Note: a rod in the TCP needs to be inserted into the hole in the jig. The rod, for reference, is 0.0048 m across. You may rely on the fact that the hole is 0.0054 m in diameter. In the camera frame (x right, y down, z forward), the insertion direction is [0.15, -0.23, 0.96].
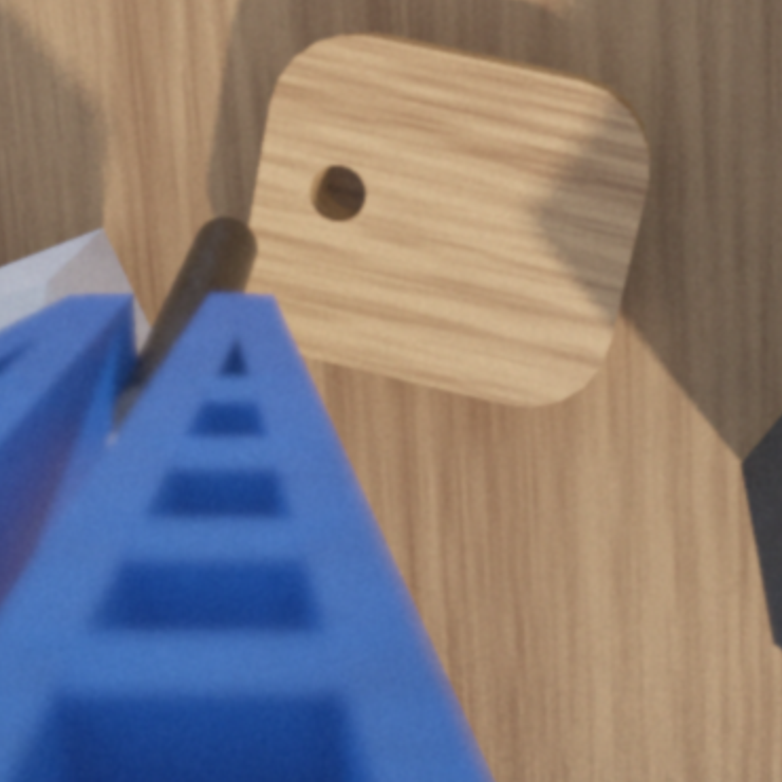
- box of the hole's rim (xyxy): [309, 164, 366, 222]
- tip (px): (226, 247)
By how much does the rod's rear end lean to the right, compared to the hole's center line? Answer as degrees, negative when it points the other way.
8
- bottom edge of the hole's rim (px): (338, 222)
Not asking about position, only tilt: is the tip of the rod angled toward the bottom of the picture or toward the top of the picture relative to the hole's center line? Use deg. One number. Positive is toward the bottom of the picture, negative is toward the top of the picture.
-8
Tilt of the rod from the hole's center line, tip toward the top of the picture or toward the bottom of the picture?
up
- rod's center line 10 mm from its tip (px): (207, 293)
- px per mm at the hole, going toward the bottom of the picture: 10.7
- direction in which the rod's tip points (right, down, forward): [0.00, -0.37, 0.93]
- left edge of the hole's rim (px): (309, 192)
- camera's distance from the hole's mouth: 13.7 cm
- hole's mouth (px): (337, 193)
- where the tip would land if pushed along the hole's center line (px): (311, 195)
